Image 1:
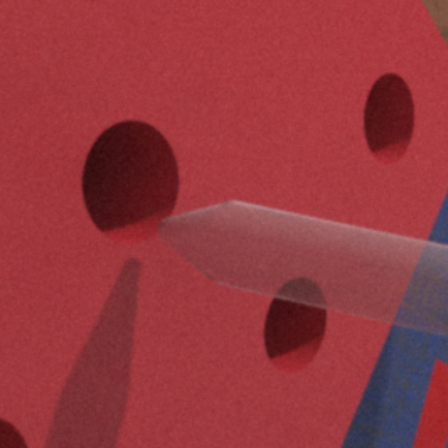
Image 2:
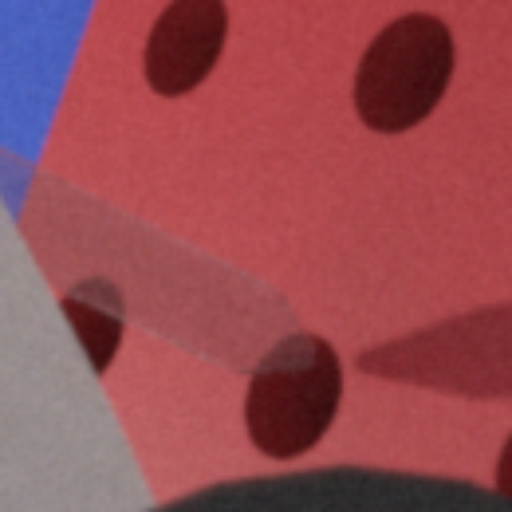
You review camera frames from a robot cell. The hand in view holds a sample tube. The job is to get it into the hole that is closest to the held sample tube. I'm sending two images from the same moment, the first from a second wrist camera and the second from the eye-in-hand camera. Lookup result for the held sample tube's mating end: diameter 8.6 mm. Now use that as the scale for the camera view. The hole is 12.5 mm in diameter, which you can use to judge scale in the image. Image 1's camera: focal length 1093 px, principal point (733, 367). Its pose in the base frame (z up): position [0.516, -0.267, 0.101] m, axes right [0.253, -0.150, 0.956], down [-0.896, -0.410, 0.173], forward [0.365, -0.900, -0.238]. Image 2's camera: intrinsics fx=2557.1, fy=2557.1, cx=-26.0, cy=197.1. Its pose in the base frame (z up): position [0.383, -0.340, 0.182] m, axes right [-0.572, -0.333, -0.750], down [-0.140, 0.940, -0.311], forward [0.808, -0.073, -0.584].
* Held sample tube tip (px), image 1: (164, 229)
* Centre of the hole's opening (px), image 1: (133, 182)
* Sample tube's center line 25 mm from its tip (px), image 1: (382, 276)
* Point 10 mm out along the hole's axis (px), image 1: (216, 196)
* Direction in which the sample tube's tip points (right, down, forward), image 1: [-0.96, -0.21, 0.20]
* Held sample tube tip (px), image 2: (307, 356)
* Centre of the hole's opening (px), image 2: (292, 395)
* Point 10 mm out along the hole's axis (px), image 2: (218, 367)
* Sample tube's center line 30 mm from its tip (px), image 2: (82, 245)
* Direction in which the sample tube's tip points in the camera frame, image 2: [0.72, 0.35, 0.60]
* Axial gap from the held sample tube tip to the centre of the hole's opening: 3 mm
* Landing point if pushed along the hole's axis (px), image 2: (325, 363)
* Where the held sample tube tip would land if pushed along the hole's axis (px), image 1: (144, 225)
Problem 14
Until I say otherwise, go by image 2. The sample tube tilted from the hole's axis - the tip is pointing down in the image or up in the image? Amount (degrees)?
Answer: Down, 3.0 degrees
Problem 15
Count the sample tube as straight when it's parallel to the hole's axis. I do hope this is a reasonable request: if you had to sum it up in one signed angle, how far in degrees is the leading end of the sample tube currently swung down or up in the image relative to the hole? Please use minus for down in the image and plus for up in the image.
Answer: -3.0°
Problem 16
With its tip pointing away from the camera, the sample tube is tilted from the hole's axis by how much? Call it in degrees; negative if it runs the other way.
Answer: 1.1
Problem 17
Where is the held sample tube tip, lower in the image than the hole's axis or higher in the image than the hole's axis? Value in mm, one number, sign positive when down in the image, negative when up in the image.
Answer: -4
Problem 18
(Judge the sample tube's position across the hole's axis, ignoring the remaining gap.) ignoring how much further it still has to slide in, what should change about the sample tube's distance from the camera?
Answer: make it farther
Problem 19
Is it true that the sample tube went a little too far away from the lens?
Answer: No
